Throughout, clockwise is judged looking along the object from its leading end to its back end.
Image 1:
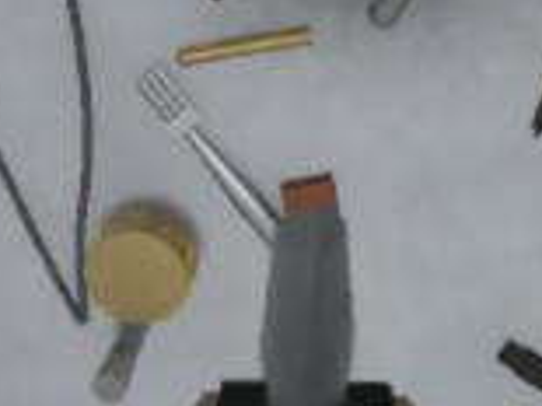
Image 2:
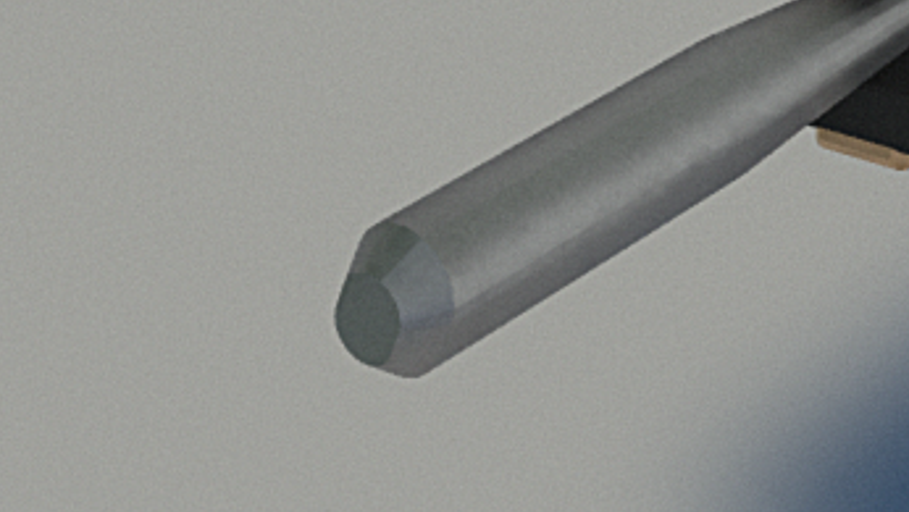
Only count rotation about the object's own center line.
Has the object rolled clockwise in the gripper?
Yes
